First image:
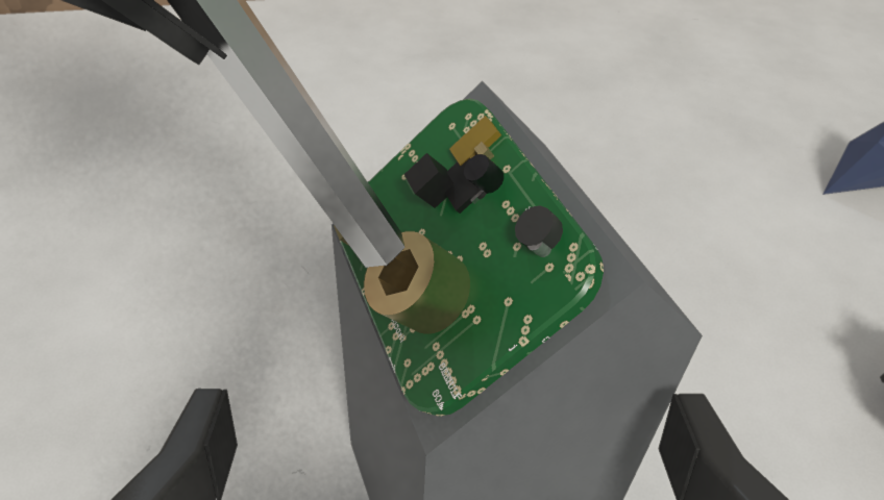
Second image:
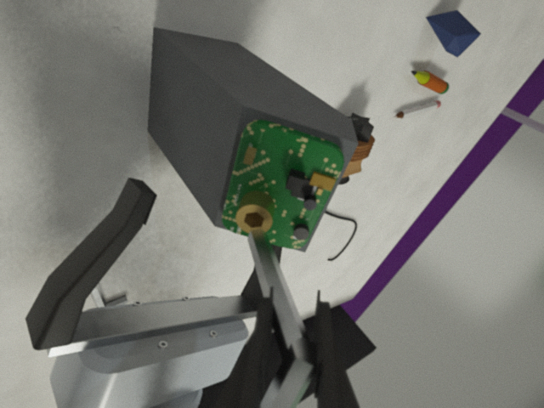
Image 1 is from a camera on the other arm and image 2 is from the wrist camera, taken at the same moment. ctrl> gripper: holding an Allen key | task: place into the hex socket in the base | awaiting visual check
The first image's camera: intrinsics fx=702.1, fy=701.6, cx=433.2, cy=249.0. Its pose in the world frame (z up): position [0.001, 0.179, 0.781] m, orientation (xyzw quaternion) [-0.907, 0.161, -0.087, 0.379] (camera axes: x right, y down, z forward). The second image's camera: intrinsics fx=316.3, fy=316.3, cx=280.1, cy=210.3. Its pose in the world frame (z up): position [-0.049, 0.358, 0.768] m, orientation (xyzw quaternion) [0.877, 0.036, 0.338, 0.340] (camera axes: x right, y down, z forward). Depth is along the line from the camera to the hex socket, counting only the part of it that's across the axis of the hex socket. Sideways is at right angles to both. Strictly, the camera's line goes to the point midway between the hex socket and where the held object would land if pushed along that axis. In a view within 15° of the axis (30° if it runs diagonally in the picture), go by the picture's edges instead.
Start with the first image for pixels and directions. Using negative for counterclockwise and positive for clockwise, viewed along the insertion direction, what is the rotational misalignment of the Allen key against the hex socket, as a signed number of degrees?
+5°
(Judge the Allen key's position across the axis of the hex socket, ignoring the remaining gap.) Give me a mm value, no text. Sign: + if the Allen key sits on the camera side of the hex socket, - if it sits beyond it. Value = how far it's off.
3
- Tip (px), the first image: x=385, y=251
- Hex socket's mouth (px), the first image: x=398, y=272
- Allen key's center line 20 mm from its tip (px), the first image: x=326, y=168
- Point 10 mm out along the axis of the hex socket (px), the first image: x=363, y=252
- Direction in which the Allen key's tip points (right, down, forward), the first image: [0.44, 0.68, 0.58]
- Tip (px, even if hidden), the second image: x=257, y=236
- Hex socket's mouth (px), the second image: x=254, y=220
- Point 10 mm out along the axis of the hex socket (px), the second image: x=250, y=233
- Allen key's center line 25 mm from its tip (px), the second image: x=268, y=269
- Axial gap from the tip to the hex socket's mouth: 8 mm
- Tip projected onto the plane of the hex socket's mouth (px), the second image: x=259, y=224
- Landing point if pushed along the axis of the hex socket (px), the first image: x=413, y=268
